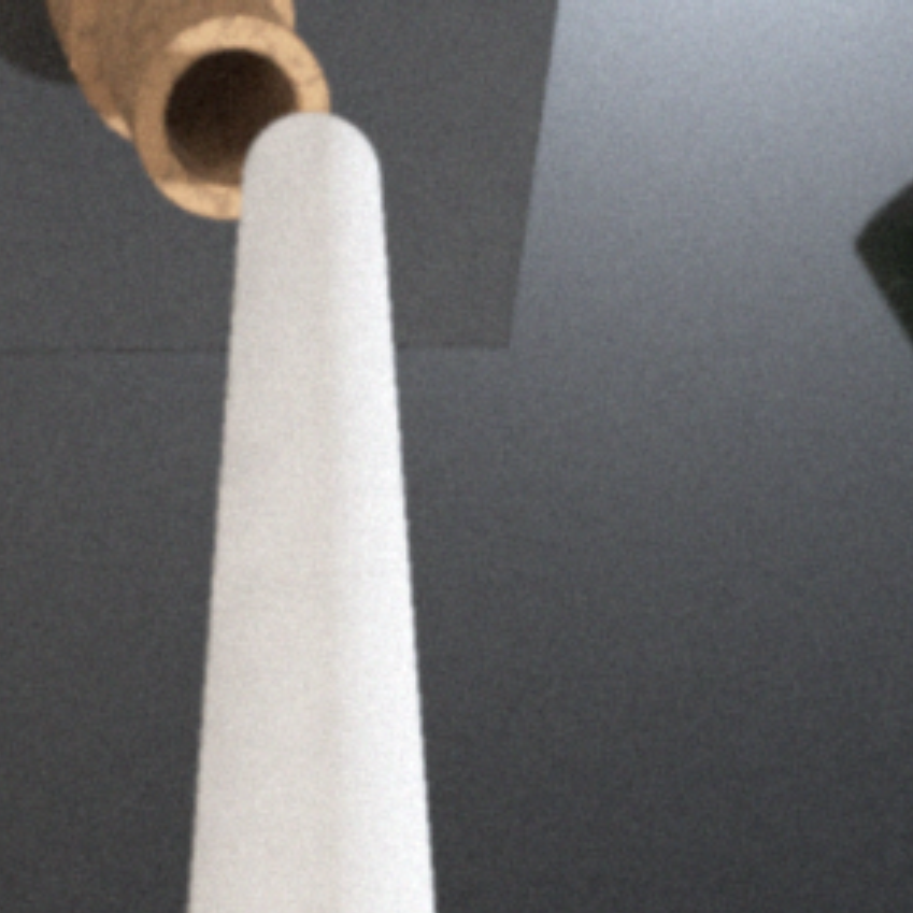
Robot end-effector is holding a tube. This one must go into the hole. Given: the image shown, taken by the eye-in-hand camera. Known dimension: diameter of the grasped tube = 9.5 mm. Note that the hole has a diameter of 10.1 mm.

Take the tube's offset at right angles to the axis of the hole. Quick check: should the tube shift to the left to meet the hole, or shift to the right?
It should shift to the left.
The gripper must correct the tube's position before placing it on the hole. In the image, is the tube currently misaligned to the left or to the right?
To the right
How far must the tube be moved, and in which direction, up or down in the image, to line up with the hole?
1.2 mm up
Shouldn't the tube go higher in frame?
Yes
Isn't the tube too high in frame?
No
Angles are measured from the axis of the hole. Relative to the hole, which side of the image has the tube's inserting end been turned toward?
Right
